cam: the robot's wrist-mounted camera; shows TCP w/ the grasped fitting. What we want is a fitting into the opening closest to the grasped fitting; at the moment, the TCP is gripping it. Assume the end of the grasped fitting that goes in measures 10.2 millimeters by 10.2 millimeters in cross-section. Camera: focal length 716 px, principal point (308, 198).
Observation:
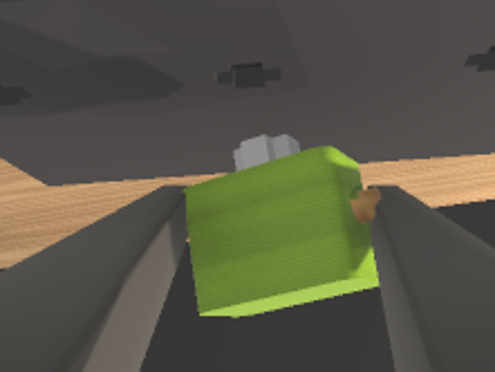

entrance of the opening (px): (248, 76)
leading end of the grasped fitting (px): (265, 145)
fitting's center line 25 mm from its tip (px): (290, 289)
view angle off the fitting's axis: 71 deg
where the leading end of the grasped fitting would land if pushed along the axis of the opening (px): (262, 89)
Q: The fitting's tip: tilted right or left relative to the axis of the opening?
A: left
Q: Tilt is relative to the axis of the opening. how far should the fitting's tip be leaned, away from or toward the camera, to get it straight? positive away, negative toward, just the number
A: -3°
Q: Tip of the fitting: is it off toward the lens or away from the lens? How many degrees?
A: Away from the lens, 3°
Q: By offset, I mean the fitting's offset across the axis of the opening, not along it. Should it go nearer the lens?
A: Yes
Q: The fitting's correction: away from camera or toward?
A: Toward the camera.
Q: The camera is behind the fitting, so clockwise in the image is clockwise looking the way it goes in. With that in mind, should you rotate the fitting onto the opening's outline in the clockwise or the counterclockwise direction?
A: Rotate it in the clockwise direction.
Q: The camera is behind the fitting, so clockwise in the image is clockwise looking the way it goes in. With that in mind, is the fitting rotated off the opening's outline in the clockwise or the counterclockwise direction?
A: It's rotated off in the counterclockwise direction.
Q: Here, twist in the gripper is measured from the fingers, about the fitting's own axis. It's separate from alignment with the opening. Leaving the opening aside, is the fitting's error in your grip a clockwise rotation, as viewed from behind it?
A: No
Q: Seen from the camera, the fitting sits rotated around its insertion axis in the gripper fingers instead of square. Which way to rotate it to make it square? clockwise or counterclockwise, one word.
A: clockwise
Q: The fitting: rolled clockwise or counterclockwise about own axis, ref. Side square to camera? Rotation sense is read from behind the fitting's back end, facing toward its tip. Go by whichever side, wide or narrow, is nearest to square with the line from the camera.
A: counterclockwise
